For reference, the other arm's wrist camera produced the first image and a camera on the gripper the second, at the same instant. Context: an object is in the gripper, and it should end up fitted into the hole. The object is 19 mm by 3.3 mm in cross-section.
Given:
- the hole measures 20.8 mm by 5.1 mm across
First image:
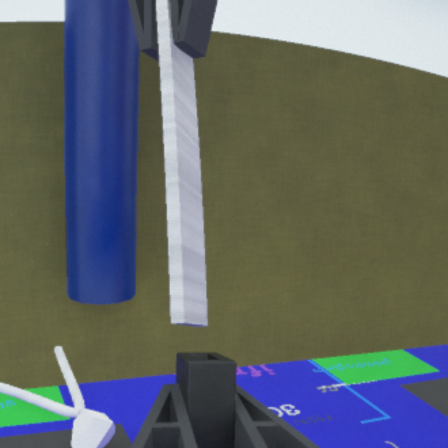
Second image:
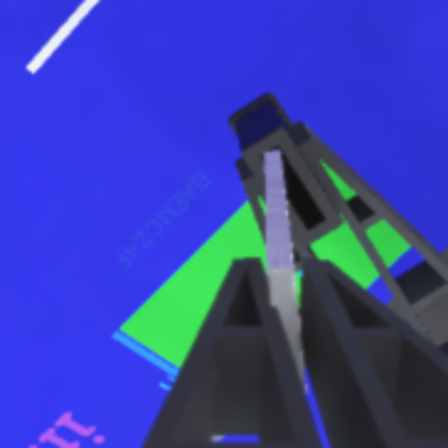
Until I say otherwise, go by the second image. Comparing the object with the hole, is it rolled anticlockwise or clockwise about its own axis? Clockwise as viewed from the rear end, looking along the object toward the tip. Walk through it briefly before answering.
Across its tip, its midline runs from (270, 194) to (285, 193)
Matched to the hole, that would run from (271, 197) to (284, 189)
So it's rolled about 25° clockwise
So: Clockwise
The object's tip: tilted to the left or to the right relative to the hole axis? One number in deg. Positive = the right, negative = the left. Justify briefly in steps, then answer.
Tip at (277, 193)
50 mm back along its center line: (281, 250)
If it were straight, that would be at (300, 265)
The difference has a component of 19.4 px to the left
At about 5.84 px/mm, that's 19.4 / 5.84 = 3.3 mm
Its rear end leans asin(3.3 / 50) = 4° that way, so its tip points to the right
So: 4
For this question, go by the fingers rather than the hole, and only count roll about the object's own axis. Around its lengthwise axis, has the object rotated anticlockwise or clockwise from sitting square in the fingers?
Anticlockwise
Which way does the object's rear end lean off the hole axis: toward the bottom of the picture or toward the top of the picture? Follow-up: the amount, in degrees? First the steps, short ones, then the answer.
Tip at (277, 193)
50 mm back along its center line: (281, 250)
If it were straight, that would be at (300, 265)
The difference has a component of 14.1 px toward the top of the picture
At about 5.59 px/mm, that's 14.1 / 5.59 = 2.5 mm
Its rear end leans asin(2.5 / 50) = 3° that way, so its tip points toward the bottom of the picture
So: 3° up
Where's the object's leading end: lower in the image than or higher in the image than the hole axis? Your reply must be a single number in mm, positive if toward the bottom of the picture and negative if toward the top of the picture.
-0.6
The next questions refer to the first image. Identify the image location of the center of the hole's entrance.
(203, 356)
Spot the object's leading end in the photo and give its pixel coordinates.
(190, 324)
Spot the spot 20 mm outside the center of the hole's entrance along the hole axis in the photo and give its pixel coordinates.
(204, 275)
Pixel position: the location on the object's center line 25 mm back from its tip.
(186, 227)
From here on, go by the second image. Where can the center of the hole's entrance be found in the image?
(293, 188)
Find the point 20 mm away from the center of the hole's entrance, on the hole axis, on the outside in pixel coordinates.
(302, 211)
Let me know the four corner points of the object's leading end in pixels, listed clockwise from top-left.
(264, 151), (280, 150), (290, 235), (275, 237)
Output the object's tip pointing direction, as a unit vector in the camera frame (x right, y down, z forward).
[0.11, -0.25, 0.96]
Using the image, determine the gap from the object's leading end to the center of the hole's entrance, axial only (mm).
7.7
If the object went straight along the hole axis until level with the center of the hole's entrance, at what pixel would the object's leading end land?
(275, 185)
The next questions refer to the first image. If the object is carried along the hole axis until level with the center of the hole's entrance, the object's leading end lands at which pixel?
(190, 355)
